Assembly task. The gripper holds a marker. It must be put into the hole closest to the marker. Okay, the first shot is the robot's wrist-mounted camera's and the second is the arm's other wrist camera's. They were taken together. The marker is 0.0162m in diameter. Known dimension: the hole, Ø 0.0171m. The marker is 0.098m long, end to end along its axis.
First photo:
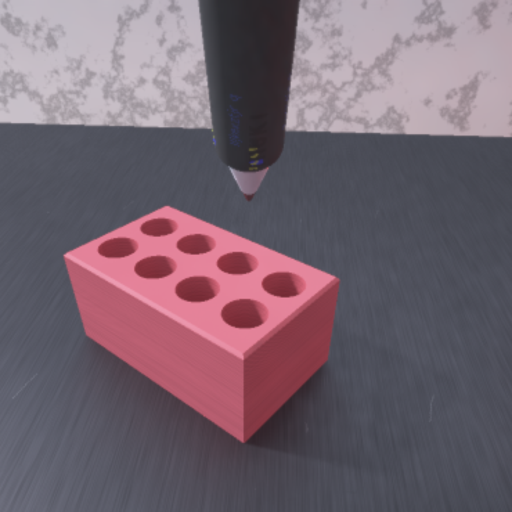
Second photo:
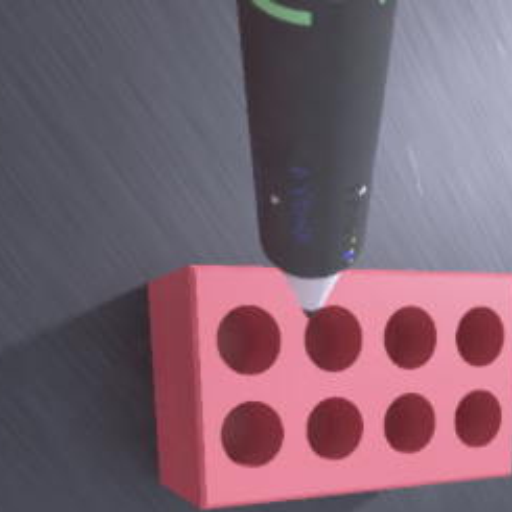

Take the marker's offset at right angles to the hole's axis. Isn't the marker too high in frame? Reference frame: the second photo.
Yes

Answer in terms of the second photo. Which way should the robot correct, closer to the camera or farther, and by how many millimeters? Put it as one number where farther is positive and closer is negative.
+4.2 mm

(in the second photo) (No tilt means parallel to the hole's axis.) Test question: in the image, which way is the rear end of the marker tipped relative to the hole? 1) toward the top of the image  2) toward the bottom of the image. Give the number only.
1

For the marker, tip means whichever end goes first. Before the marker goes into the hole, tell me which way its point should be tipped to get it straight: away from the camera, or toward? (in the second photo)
Toward

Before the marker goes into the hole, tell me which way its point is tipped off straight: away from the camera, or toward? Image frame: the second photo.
Away
